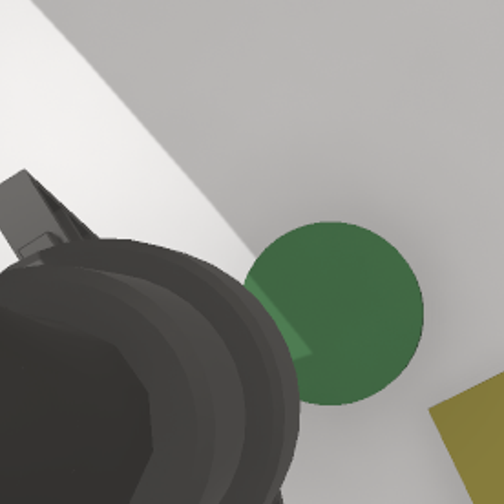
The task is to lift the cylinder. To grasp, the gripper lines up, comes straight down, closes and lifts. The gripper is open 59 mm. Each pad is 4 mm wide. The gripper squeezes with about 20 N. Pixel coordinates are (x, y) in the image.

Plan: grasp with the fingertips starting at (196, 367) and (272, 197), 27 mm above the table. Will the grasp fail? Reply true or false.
true
